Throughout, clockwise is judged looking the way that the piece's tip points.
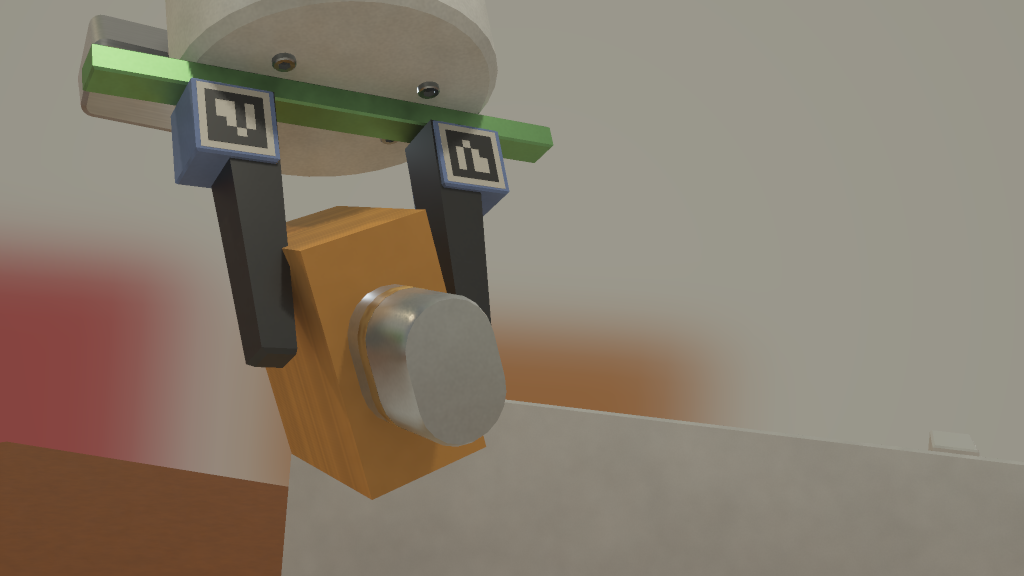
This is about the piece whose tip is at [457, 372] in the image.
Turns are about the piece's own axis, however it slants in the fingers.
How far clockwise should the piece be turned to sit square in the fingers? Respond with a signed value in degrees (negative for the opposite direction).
-23
